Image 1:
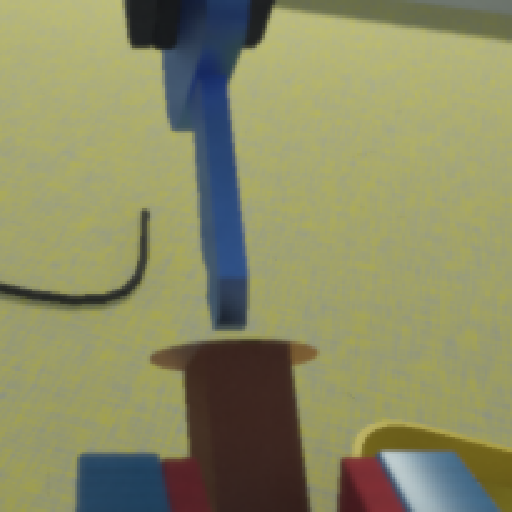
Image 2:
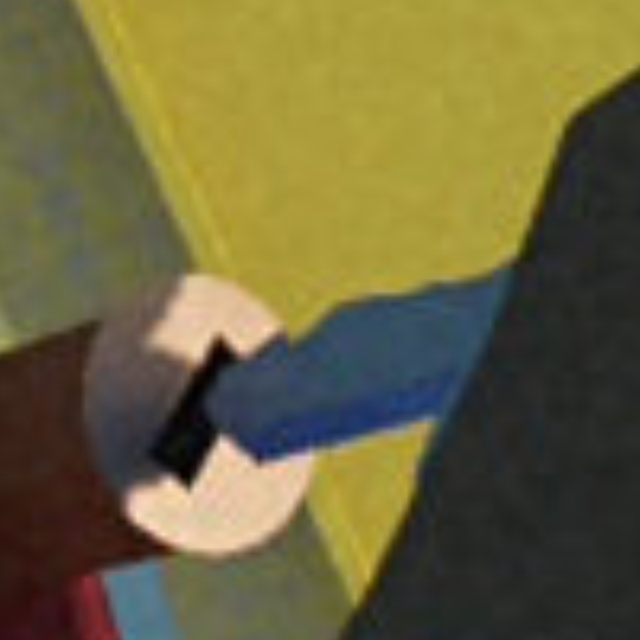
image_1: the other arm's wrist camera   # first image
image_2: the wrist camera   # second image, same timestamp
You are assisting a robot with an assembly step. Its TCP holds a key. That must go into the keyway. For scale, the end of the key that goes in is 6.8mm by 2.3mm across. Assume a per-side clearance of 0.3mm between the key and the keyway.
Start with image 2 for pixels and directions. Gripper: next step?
It's lined up and straight, so slide it straight in.
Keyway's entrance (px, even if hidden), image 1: [233, 357]
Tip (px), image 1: [230, 328]
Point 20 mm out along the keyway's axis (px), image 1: [209, 115]
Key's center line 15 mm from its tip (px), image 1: [212, 146]
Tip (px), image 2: [231, 403]
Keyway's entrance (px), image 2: [202, 412]
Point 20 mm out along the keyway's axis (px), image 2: [492, 325]
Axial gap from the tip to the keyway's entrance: 2.2 mm
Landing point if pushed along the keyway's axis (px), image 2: [202, 412]
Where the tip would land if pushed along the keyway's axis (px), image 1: [233, 357]
